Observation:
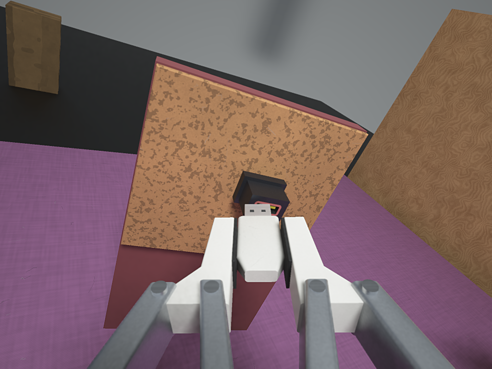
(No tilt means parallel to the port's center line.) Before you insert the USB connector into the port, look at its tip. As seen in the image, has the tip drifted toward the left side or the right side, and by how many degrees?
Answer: The right side, 10 degrees
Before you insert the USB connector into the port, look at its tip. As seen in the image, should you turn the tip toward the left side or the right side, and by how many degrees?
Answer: The left side, 10 degrees
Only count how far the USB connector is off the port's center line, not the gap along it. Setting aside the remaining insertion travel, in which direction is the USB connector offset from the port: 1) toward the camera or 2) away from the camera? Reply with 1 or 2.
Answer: 1
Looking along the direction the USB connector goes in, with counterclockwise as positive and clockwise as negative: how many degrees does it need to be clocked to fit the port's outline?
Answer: -21°
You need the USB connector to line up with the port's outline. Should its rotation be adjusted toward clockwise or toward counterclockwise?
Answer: It should be adjusted toward clockwise.
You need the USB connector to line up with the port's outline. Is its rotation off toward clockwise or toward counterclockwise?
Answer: It's off toward counterclockwise.
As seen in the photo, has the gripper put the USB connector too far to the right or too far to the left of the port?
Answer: It has put it too far to the left.
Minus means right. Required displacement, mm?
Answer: -4.1 mm
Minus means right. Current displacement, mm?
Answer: 4.1 mm
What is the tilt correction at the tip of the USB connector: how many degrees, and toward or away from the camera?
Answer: 7° toward the camera
